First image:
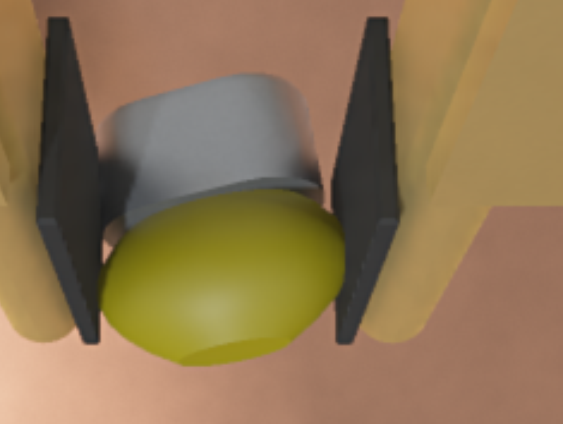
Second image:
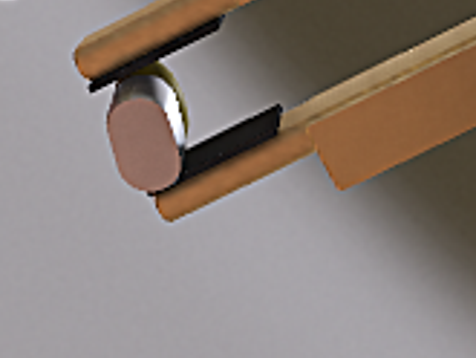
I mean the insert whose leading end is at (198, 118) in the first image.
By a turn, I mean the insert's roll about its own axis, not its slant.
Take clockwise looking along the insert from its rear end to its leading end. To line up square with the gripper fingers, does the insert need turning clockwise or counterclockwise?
clockwise
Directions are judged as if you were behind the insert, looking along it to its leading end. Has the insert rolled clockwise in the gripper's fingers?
no
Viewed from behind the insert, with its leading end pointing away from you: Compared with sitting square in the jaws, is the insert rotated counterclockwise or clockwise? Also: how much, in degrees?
16 degrees counterclockwise
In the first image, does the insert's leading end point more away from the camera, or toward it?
away
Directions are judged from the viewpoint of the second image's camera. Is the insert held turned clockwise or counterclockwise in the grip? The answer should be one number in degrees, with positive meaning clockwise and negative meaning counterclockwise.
16
